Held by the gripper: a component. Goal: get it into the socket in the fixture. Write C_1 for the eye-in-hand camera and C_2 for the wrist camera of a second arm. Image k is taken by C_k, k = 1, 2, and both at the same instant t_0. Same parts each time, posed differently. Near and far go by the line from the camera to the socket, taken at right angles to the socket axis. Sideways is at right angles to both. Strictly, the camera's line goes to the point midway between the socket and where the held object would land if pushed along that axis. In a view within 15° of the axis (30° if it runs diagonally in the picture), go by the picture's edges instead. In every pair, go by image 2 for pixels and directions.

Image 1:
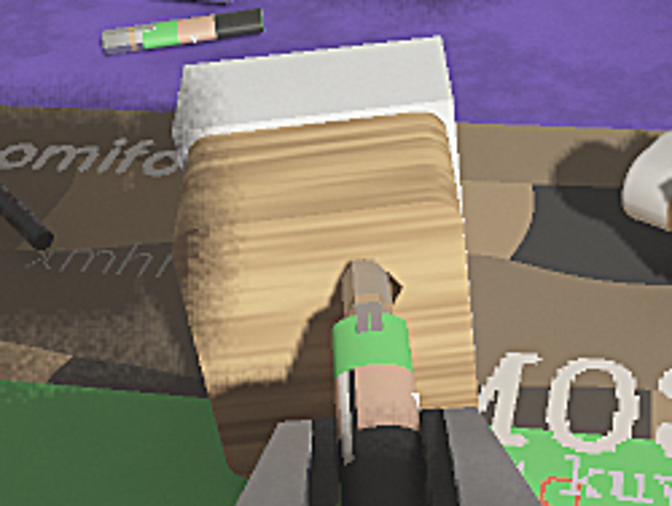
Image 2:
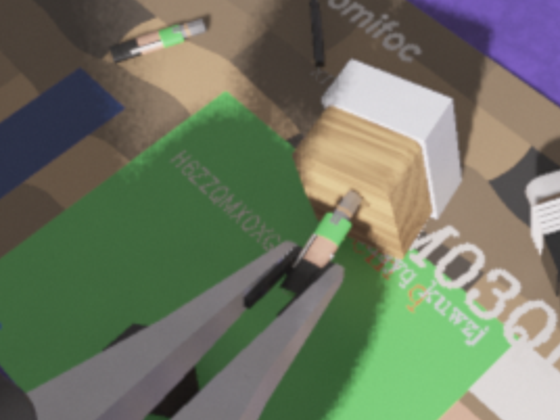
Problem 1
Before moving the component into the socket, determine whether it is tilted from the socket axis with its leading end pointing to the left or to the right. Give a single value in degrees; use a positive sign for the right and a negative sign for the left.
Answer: -1.8
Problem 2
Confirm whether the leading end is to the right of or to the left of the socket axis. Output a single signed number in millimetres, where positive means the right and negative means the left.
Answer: -2.7
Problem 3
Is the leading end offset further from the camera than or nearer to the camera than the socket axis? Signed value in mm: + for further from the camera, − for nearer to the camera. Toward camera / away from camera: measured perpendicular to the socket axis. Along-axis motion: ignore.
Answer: -2.9

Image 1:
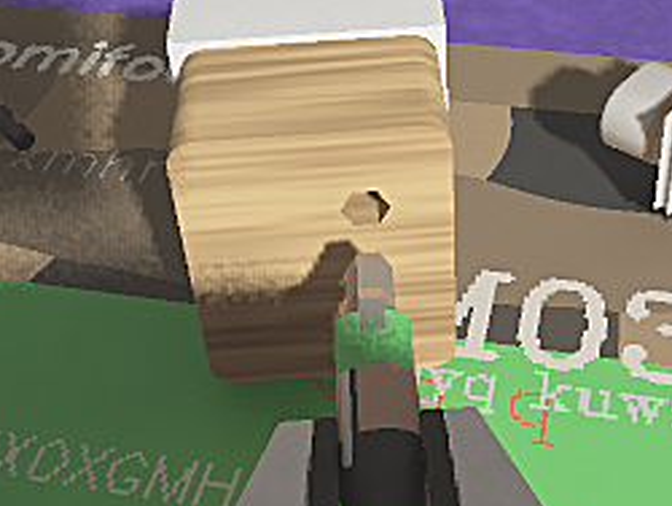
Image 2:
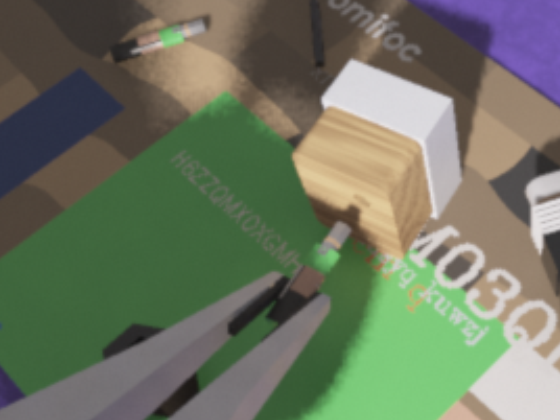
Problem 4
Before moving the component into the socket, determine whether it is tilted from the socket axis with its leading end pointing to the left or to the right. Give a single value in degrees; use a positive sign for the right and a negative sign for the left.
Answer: 0.0
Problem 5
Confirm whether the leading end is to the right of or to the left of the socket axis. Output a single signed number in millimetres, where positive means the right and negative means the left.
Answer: 0.0
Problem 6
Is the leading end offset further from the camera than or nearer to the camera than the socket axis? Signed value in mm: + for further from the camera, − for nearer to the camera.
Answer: 0.0
